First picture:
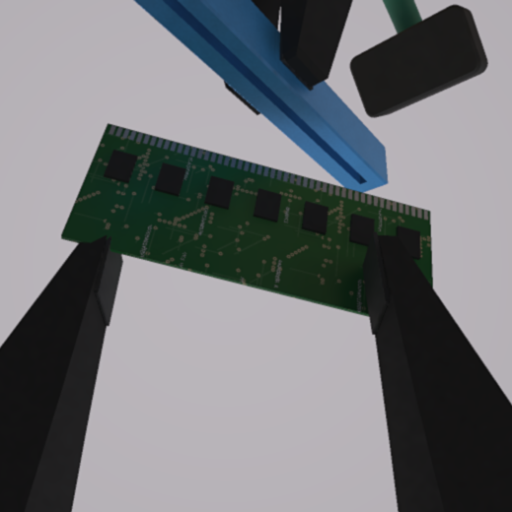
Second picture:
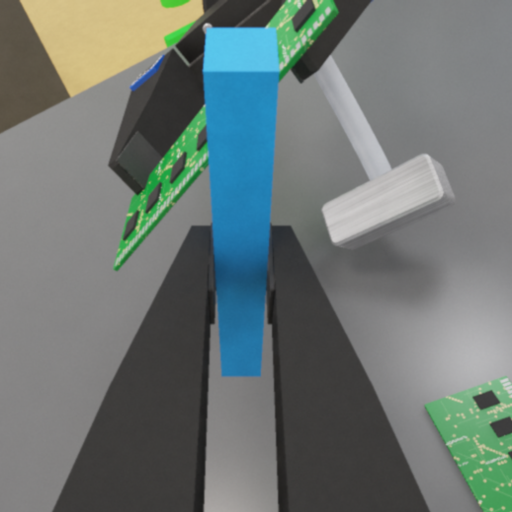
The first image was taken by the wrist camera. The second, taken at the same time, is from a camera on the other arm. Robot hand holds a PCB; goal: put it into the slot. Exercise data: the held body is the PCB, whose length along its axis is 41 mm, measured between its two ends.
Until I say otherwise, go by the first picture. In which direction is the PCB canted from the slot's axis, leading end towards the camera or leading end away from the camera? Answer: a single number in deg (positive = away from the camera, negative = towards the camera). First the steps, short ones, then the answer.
Leading end at (272, 169)
30 mm back along its center line: (258, 251)
If it were straight, that would be at (269, 259)
The difference has a component of 6.3 px towards the camera
At about 1.64 px/mm, that's 6.3 / 1.64 = 3.8 mm
Its rear end leans asin(3.8 / 30) = 7° that way, so its leading end points away from the camera
So: 7
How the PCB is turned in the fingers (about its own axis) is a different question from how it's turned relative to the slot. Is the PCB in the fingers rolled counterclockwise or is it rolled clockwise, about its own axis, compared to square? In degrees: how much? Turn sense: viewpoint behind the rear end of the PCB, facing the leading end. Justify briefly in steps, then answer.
Across its leading end, its midline runs from (116, 127) to (420, 209)
Square in the fingers, that would run from (119, 150) to (434, 189)
So it's rolled about 12° clockwise
So: 12° clockwise
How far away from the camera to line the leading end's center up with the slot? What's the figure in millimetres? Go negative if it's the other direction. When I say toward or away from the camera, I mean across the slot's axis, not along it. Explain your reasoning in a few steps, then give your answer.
The first picture: leading end at (272, 169), slot at (276, 100)
The second picture: leading end at (206, 163), slot at (242, 226)
Let g be the gap along the axis, d the offset away from the first picture's camera, and s the offset to the right in the first picture
s ≈ -0.7 mm
In the first picture it looks 19.5 mm out along the axis: 0.74 g + 0.68 d = 19.5
In the second picture it looks -10.0 mm across the axis (right is positive): -0.61 d + 0.8 s = -10.0
Solving: g = 12.1 mm, d = 15.5 mm
So: -15.5
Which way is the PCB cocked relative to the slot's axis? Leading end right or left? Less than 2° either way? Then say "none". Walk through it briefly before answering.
Leading end at (272, 169)
30 mm back along its center line: (258, 251)
If it were straight, that would be at (269, 259)
The difference has a component of 11.6 px left
At about 3.7 px/mm, that's 11.6 / 3.7 = 3.1 mm
Its rear end leans asin(3.1 / 30) = 6° that way, so its leading end points right
So: Right
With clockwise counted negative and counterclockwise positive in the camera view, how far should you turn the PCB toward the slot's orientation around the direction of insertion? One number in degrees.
-38°
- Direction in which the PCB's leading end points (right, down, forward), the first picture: [0.17, -0.83, 0.53]
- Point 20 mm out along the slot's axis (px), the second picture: (242, 177)
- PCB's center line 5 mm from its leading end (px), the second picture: (206, 154)
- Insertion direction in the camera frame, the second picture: [0.00, 0.78, -0.63]
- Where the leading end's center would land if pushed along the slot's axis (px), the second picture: (204, 194)
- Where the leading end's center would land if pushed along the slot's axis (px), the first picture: (273, 136)
